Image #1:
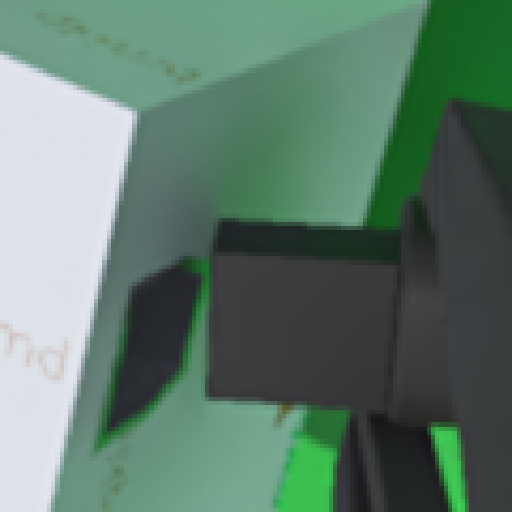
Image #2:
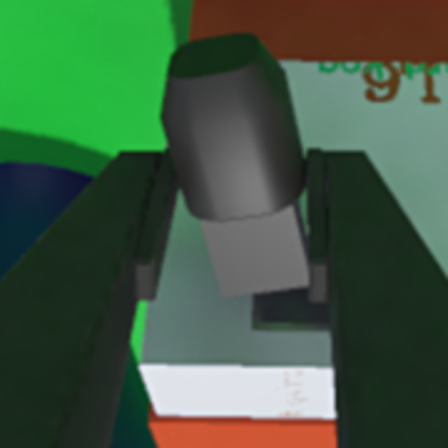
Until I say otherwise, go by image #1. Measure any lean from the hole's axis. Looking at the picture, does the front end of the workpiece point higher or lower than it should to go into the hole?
lower

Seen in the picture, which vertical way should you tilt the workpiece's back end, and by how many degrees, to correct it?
Down, 22°

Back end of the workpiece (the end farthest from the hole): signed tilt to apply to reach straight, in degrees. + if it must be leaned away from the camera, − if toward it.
-16°

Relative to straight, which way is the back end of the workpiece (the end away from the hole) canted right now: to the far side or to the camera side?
Far side

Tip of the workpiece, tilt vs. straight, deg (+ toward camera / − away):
16°

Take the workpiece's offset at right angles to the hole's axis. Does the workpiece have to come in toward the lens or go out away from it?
out

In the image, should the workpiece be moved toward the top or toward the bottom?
Bottom

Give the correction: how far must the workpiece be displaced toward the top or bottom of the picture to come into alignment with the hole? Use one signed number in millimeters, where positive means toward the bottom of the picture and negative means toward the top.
+5.4 mm

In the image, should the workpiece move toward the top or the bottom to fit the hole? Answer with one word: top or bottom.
bottom
